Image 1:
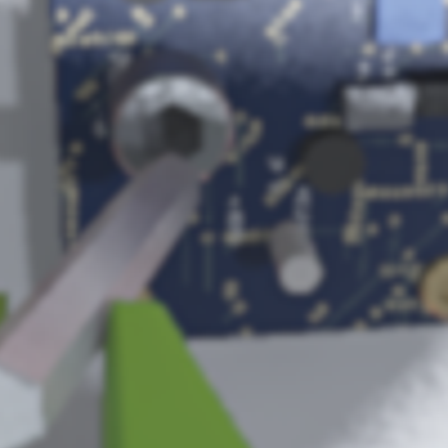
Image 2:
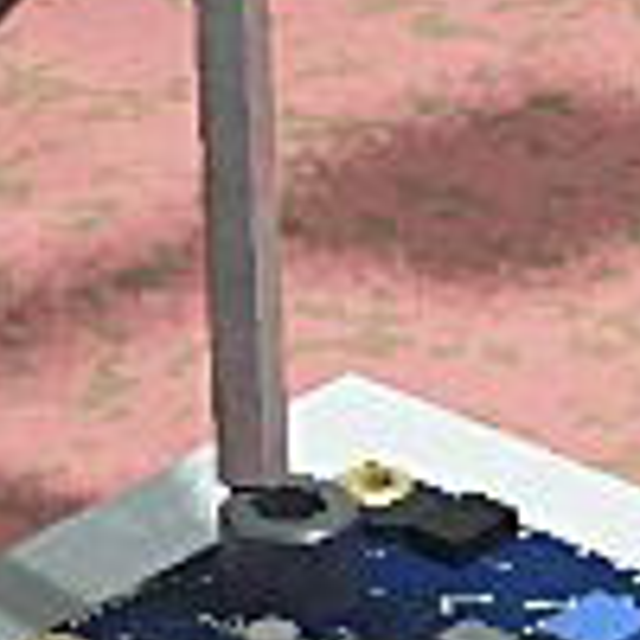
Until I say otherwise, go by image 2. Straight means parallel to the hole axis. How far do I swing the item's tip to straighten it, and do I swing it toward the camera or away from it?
18°, away from the camera
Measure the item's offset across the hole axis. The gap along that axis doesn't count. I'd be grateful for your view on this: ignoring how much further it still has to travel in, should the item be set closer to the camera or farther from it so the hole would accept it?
farther
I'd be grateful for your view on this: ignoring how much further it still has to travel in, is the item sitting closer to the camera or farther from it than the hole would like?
closer
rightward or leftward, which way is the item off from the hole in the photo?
leftward
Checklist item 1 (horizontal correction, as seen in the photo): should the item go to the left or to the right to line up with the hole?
Right
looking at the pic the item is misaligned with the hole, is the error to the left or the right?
to the left
